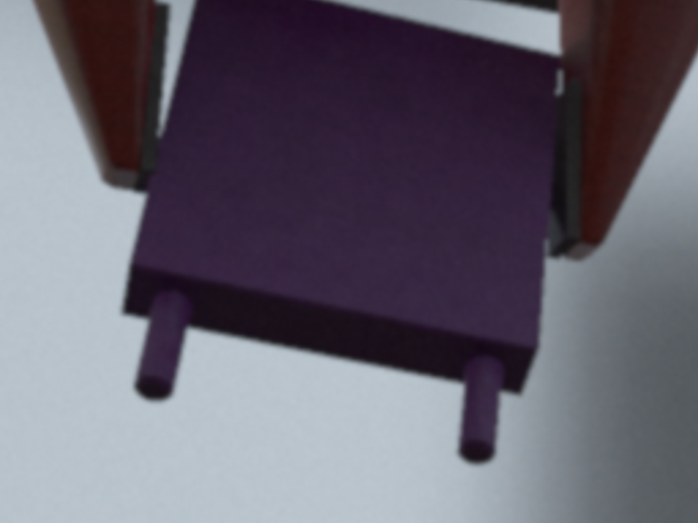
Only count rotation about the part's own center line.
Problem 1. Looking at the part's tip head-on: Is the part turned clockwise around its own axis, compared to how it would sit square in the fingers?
no
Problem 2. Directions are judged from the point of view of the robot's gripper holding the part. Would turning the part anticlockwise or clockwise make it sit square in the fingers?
anticlockwise
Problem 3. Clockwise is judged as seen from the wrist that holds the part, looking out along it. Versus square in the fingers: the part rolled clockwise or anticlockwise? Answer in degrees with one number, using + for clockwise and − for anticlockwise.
4.1
